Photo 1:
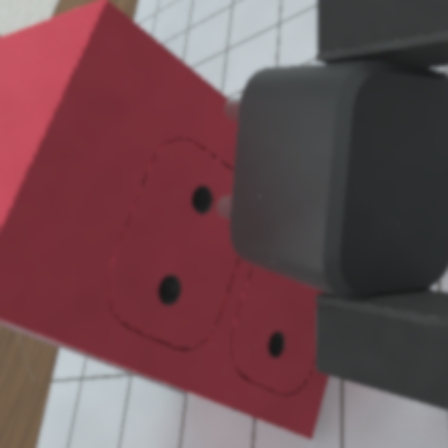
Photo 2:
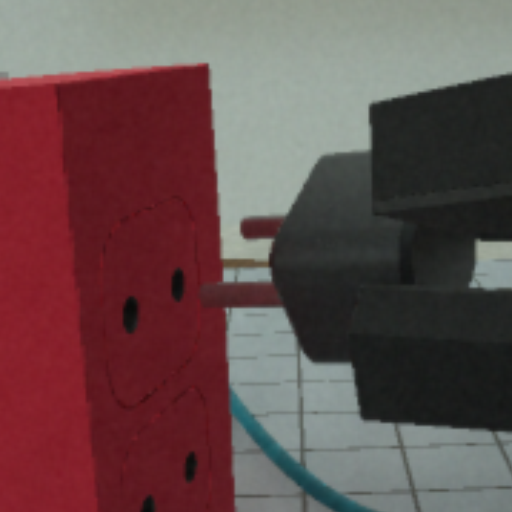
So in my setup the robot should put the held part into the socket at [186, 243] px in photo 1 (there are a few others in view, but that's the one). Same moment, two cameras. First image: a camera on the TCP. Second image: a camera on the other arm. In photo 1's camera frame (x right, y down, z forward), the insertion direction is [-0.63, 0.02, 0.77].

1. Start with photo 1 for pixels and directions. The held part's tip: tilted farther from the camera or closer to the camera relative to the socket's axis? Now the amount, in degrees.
farther, 9°
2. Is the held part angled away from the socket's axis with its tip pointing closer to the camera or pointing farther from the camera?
farther
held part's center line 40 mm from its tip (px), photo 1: (397, 182)
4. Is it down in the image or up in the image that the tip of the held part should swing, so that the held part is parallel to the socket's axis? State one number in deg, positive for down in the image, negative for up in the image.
7
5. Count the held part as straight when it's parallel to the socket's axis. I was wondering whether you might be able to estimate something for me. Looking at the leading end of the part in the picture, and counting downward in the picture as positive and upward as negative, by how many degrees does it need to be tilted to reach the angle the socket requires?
+7°
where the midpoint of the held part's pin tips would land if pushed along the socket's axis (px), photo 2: (194, 260)
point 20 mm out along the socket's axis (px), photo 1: (264, 254)
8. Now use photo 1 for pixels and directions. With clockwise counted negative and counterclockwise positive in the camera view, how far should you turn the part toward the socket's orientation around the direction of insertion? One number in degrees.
-26°
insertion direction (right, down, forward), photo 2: [-0.90, -0.06, 0.44]
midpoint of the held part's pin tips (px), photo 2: (224, 260)
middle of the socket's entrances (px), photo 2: (155, 299)
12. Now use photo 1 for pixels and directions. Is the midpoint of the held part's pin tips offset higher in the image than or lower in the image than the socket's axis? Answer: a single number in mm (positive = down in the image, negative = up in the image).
-17
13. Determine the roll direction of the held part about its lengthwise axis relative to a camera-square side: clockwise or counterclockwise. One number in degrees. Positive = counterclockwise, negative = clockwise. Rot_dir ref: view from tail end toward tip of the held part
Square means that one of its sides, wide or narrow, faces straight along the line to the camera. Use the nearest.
5
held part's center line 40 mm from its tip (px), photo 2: (437, 253)
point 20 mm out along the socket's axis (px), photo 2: (270, 304)
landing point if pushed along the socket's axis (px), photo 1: (207, 158)
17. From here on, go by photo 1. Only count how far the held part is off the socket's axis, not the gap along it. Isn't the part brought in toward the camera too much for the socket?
No
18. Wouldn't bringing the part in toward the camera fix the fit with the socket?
Yes
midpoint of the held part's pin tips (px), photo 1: (228, 157)
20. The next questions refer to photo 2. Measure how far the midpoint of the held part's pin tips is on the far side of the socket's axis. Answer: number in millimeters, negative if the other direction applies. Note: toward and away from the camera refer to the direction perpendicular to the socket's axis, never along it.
16
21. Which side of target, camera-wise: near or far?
Far.
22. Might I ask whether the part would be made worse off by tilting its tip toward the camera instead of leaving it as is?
No
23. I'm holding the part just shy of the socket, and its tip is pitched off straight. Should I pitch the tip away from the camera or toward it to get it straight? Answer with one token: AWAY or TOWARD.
TOWARD
